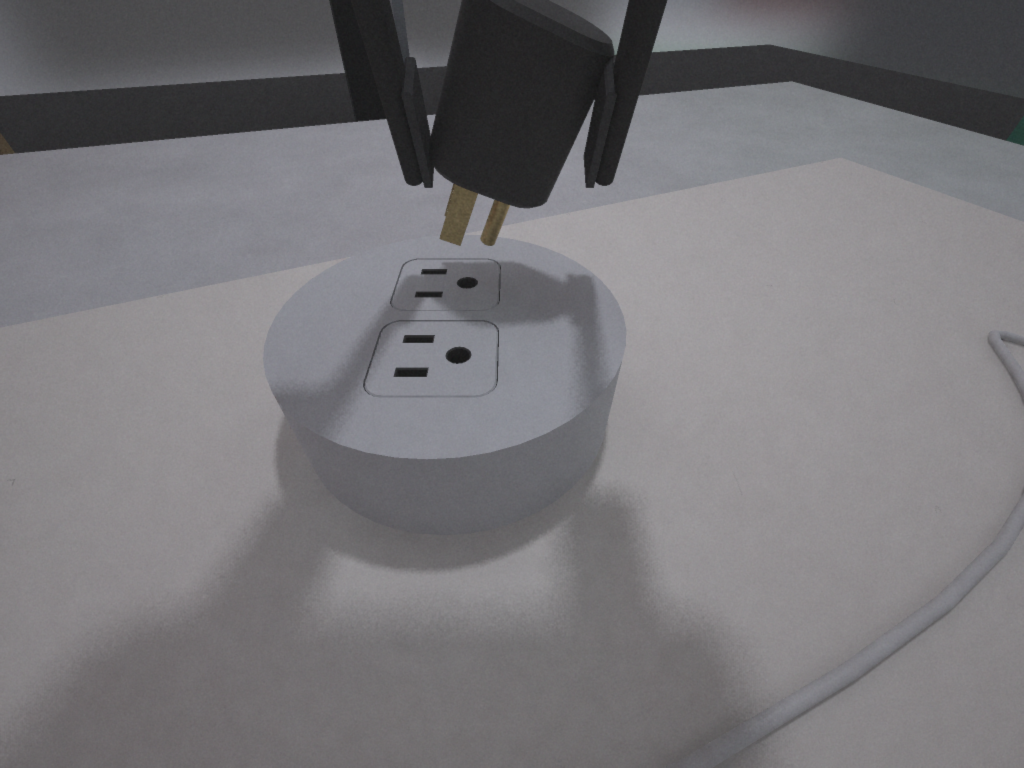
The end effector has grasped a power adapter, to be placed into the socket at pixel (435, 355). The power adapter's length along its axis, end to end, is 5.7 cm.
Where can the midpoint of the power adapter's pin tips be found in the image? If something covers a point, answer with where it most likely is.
[468, 235]
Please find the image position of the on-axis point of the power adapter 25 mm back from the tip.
[496, 155]
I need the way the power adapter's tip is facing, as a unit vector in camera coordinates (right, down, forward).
[-0.36, 0.60, 0.72]
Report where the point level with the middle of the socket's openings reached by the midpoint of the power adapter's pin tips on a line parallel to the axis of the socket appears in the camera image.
[470, 269]
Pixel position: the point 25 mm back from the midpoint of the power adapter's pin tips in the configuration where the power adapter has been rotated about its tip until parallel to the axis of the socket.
[462, 145]
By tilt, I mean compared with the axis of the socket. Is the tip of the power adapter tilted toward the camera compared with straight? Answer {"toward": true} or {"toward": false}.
{"toward": false}
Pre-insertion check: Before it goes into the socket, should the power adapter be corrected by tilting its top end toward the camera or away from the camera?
Its top end should be tilted 8° away from the camera.
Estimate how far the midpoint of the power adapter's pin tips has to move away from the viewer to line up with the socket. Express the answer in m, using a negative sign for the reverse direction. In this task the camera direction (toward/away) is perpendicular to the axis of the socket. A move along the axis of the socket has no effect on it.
-0.040
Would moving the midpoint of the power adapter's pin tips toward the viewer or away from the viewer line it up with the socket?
Toward
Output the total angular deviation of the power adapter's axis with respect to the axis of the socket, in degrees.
21
